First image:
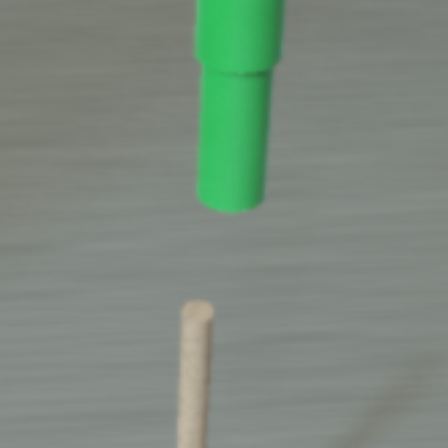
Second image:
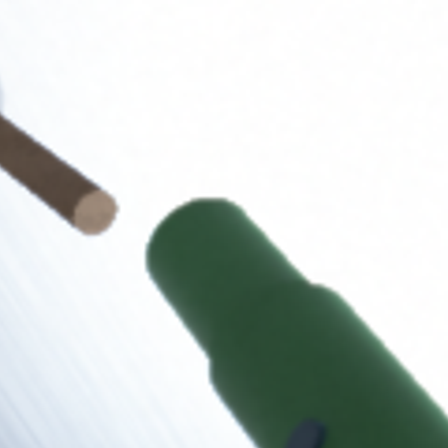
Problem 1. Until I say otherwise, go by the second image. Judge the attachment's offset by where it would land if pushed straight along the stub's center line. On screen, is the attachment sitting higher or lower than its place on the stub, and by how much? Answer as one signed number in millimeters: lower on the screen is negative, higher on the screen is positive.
+4 mm
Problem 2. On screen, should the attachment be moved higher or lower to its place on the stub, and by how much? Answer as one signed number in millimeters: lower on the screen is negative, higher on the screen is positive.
-4 mm
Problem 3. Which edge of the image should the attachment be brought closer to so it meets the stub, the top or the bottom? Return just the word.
bottom
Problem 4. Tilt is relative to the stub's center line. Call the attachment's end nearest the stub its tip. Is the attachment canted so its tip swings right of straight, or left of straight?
Right
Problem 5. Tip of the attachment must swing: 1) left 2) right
1
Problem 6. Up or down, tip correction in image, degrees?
Down 4°
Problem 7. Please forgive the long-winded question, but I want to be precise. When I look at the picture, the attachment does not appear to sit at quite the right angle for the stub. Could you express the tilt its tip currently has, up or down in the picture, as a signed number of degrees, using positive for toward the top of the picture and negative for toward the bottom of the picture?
+4°
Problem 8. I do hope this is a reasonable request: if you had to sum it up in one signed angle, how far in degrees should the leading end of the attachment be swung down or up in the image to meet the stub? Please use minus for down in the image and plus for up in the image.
-4°
